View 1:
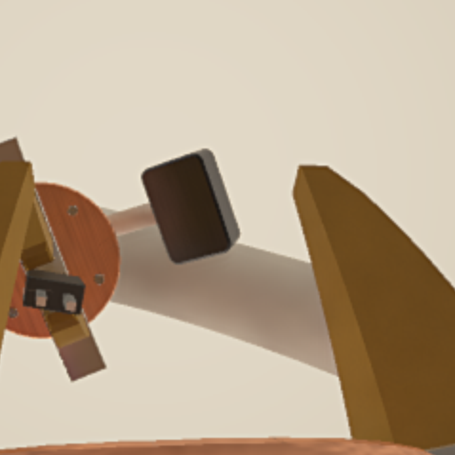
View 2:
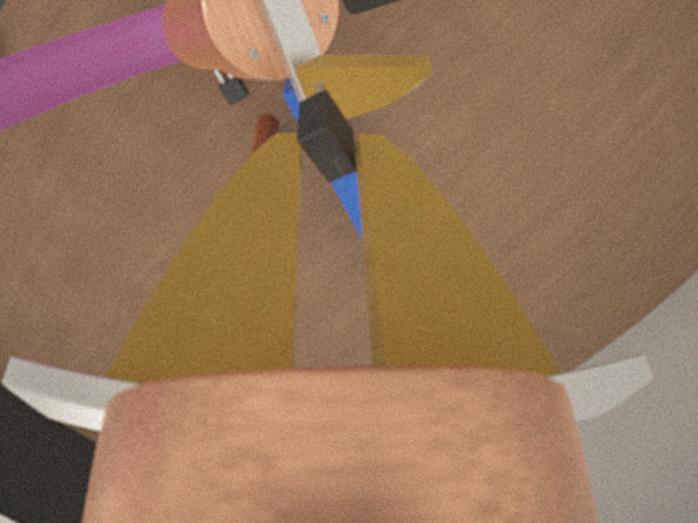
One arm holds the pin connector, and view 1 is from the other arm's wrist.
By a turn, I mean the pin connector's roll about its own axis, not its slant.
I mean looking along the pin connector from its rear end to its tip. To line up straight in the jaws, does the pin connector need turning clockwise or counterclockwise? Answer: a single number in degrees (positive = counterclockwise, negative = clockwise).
-31

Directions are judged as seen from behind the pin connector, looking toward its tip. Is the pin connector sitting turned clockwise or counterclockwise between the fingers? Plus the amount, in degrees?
31° counterclockwise
